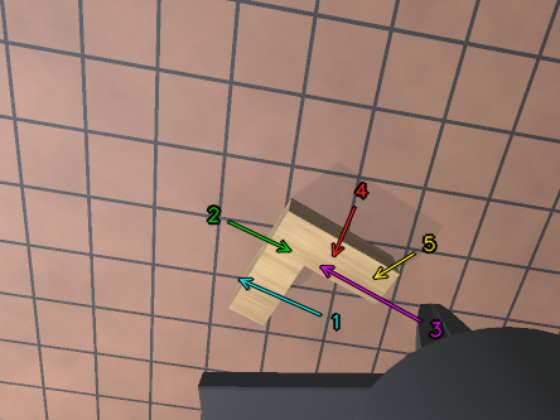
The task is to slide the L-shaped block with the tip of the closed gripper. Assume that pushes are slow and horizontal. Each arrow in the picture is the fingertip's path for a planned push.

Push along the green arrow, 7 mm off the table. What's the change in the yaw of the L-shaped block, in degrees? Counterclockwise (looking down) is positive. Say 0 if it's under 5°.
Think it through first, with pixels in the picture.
The push goes from (229, 221) to (289, 250).
In the picture, it goes mostly right.
The center of mass is at (307, 261).
The push's line passes through the center of mass.
Pushing right, through the center of mass, slides it with almost no turn.
Answer: 0
